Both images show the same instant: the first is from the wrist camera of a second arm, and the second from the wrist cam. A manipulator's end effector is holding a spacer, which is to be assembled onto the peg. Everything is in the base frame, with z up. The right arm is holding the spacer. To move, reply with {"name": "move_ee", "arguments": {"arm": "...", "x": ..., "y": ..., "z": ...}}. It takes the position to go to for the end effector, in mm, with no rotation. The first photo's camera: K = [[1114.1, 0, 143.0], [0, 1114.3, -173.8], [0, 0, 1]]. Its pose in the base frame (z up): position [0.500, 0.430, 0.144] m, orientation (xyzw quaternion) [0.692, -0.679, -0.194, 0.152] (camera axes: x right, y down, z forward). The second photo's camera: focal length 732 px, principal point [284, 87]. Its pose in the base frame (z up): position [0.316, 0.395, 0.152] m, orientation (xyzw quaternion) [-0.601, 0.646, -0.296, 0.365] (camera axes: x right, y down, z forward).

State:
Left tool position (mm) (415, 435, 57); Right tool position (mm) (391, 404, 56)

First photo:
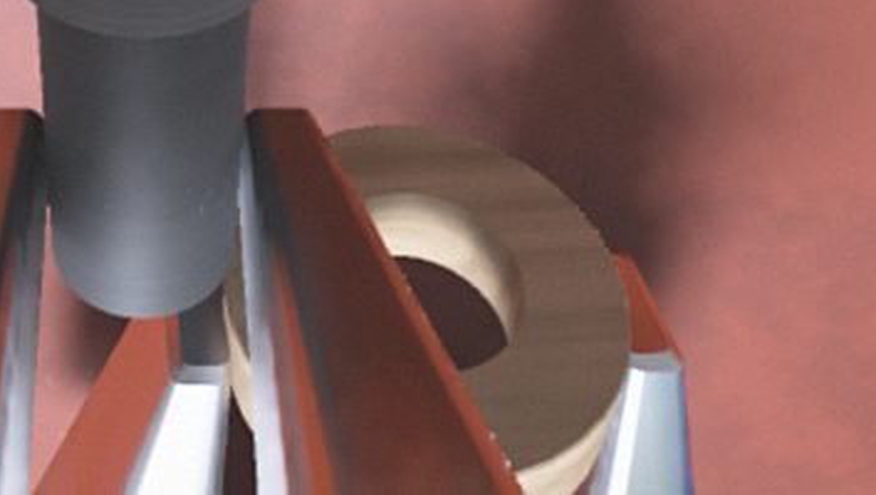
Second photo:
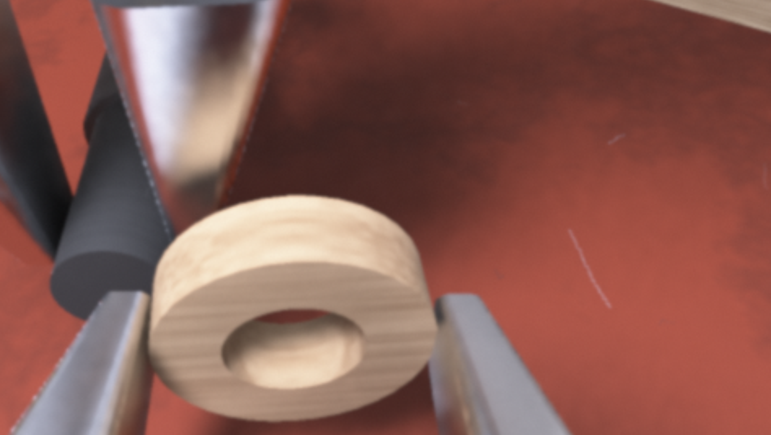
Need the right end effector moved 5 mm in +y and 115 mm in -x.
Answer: {"name": "move_ee", "arguments": {"arm": "right", "x": 276, "y": 409, "z": 56}}
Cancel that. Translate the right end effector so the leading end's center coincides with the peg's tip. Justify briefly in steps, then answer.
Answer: Now at (391, 404, 56)
Move by (3, 31, -1)
x: 391 + 3 = 394
y: 404 + 31 = 435
z: 56 - 1 = 55
=> {"name": "move_ee", "arguments": {"arm": "right", "x": 394, "y": 435, "z": 55}}
